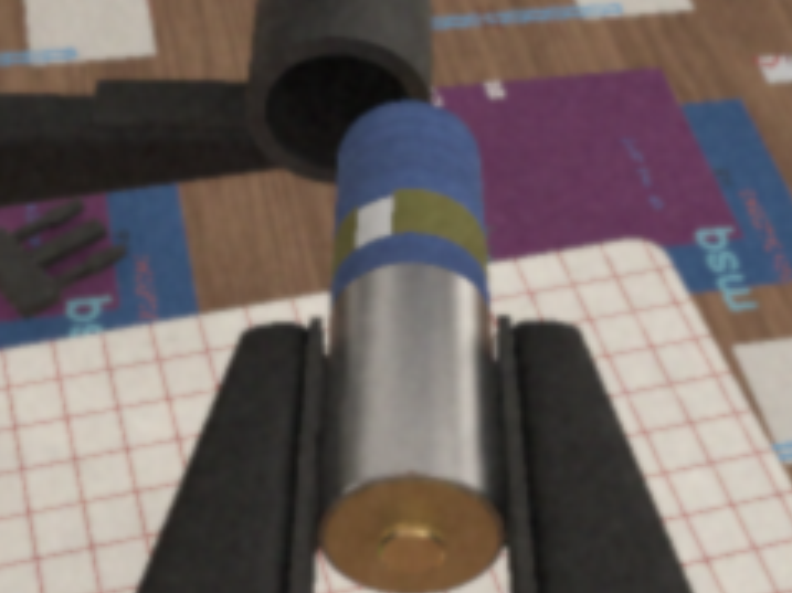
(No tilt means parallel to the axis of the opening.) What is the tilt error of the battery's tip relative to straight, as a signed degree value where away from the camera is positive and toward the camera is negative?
+9°

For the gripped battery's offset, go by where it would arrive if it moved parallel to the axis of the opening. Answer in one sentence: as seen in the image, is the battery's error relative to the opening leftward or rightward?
Its error is rightward.

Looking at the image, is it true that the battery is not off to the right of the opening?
No

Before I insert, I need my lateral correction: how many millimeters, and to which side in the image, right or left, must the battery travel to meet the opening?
7.2 mm, left

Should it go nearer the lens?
Yes
